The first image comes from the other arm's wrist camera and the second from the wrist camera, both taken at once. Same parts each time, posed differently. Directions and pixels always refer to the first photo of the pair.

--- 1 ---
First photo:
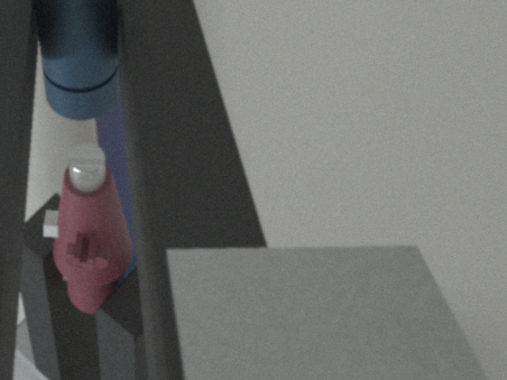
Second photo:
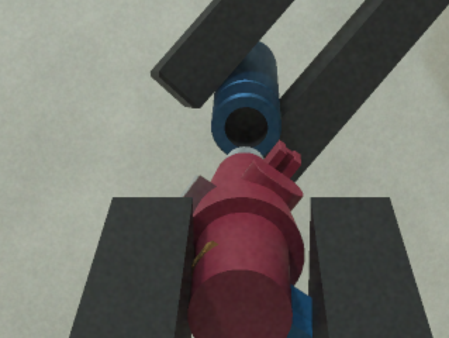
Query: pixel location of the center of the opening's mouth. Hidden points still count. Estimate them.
[82, 92]

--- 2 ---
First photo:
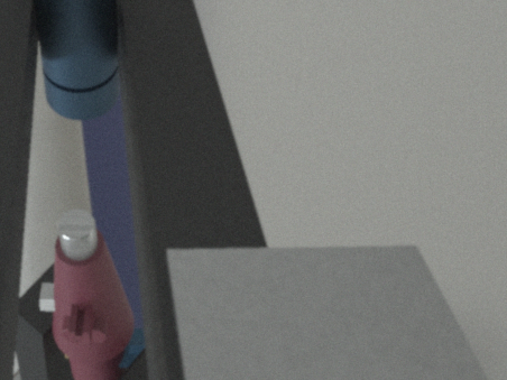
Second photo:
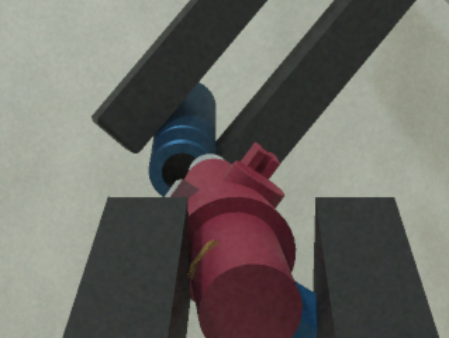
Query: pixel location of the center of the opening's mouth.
[82, 92]

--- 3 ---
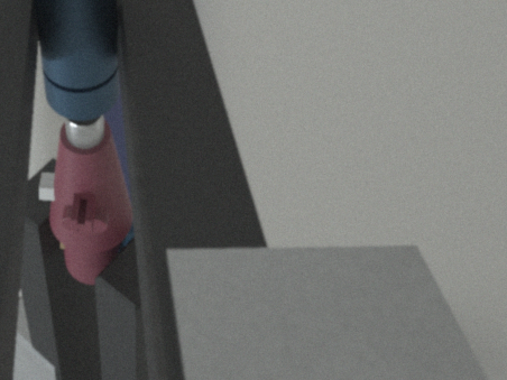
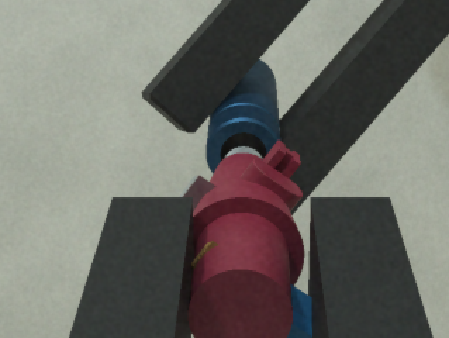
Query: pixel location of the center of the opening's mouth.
[82, 92]

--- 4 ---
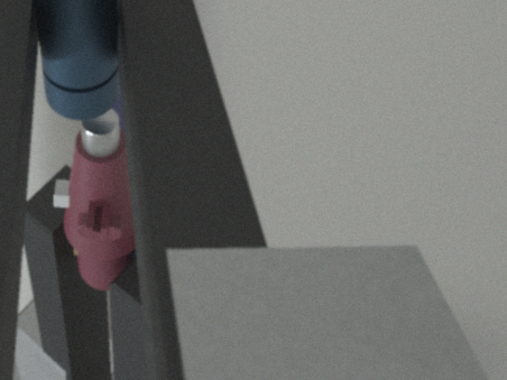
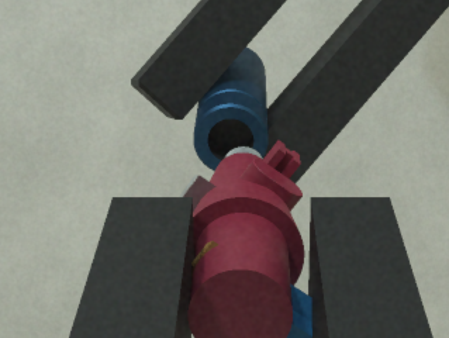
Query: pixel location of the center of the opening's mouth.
[82, 92]

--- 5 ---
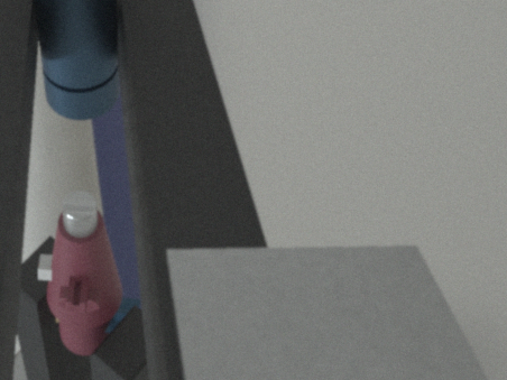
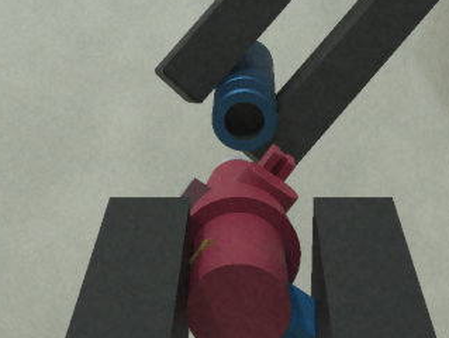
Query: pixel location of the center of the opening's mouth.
[82, 92]

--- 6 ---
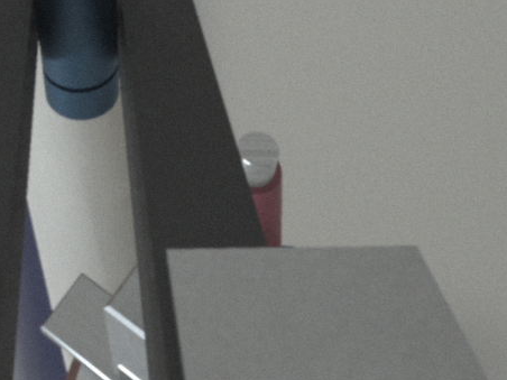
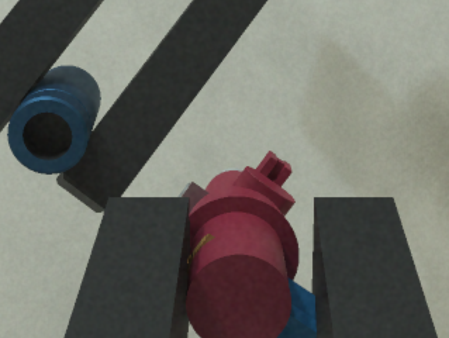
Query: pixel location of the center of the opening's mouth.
[82, 92]
